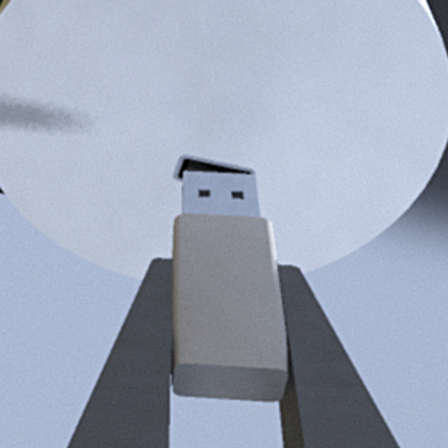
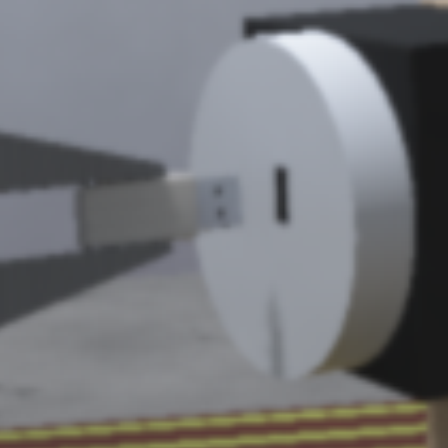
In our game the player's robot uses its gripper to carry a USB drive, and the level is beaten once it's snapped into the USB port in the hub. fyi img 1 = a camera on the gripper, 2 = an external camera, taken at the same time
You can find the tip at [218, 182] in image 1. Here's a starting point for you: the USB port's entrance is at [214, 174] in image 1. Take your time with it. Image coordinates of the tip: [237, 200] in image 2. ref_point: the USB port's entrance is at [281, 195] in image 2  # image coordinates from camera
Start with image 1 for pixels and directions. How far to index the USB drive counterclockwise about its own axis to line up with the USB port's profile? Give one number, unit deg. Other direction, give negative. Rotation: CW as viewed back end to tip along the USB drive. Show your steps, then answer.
Across its tip, its midline runs from [182, 180] to [254, 184]
Matched to the USB port, that would run from [183, 175] to [252, 189]
So it's rolled about 11° counterclockwise
=> -11
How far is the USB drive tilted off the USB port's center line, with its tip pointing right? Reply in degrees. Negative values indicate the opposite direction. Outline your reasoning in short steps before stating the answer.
Tip at [218, 182]
30 mm back along its center line: [225, 323]
If it were straight, that would be at [219, 331]
The difference has a component of 6.3 px right
At about 7.42 px/mm, that's 6.3 / 7.42 = 0.8 mm
Its back end leans asin(0.8 / 30) = 2° that way, so its tip points left
=> -2
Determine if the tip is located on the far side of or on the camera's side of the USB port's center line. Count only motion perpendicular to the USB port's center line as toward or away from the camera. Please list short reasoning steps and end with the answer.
Image 1: tip at [218, 182], USB port at [214, 174]
Image 2: tip at [237, 200], USB port at [281, 195]
Let g be the gap along the axis, d the offset away from image 1's camera, and s the offset to the right in image 1
s ≈ 0.8 mm
In image 1 it looks 1.3 mm out along the axis: 0.67 g + 0.74 d = 1.3
In image 2 it looks 10.5 mm out along the axis: 0.88 g - 0.48 d + 0.04 s = 10.5
Solving: g = 8.6 mm, d = -6.0 mm
=> Camera's side
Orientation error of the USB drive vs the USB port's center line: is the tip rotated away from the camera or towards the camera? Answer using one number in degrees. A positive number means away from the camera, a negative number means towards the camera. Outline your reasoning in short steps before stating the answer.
If it were straight, the USB drive would be seen about 43° from end-on
It's seen about 40° from end-on
Its back end leans 43 - 40 = 3° towards the camera, so its tip points away from the camera
=> 3
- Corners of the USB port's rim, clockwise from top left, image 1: [184, 157], [251, 171], [243, 191], [176, 177]
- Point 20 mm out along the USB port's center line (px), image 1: [214, 258]
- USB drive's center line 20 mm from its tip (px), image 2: [160, 209]
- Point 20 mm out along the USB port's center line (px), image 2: [207, 205]
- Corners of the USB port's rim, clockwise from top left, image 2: [276, 167], [286, 170], [287, 223], [277, 220]
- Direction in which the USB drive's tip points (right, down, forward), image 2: [0.86, -0.01, 0.52]
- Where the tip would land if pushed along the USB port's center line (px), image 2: [269, 195]
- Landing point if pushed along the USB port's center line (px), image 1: [218, 149]
